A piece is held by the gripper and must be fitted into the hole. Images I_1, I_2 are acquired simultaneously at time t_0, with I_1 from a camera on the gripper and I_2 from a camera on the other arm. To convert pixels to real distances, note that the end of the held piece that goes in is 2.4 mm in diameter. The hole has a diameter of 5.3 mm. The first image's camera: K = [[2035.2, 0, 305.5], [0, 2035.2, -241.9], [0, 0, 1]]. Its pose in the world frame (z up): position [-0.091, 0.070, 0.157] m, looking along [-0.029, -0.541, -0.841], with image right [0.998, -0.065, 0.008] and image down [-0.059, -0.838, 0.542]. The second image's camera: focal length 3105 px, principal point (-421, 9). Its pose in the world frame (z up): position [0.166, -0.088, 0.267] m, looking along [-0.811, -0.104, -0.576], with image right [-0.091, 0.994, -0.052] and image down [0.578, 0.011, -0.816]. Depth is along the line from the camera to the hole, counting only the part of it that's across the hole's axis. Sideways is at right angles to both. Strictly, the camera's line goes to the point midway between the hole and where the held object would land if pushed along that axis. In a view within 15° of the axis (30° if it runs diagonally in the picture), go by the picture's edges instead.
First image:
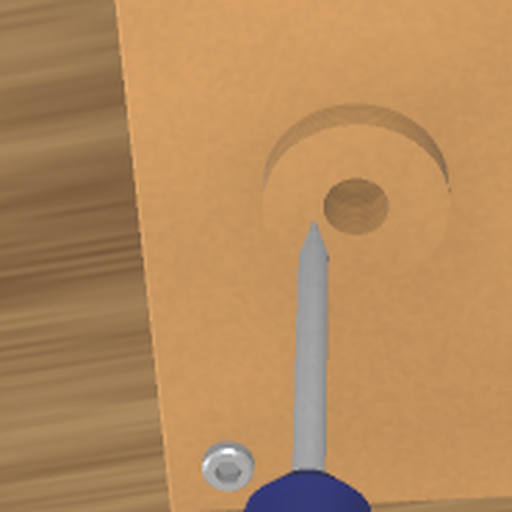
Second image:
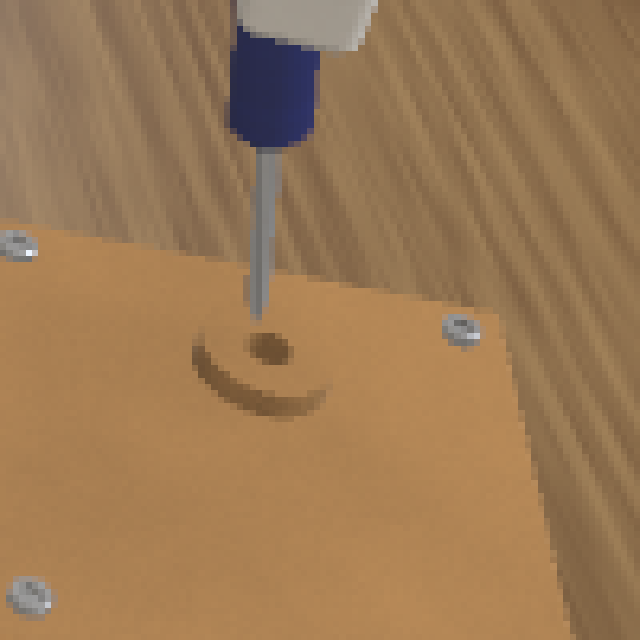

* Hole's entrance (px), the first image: (356, 207)
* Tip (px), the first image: (314, 223)
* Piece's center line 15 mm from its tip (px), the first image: (311, 373)
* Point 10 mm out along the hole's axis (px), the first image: (358, 280)
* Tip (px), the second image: (255, 323)
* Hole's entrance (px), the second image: (268, 347)
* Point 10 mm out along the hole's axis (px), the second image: (296, 279)
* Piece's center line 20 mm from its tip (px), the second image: (266, 177)
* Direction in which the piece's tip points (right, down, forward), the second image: [0.06, 0.83, 0.55]
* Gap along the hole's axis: 0.2 mm
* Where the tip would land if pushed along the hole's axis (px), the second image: (255, 325)
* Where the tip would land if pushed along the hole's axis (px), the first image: (314, 222)
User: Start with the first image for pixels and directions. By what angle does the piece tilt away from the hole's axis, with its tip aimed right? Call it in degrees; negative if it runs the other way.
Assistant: 1
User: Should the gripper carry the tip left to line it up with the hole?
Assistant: No
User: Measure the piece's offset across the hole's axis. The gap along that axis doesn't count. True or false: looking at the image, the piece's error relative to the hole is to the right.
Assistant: False
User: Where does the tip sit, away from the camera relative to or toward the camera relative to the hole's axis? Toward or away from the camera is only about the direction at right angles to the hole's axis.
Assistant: Away
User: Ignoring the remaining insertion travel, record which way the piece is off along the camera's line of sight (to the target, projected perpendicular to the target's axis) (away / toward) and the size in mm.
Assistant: Away, 1.4 mm
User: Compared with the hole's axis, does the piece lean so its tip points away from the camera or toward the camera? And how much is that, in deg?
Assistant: 13° toward
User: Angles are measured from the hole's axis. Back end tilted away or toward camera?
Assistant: away
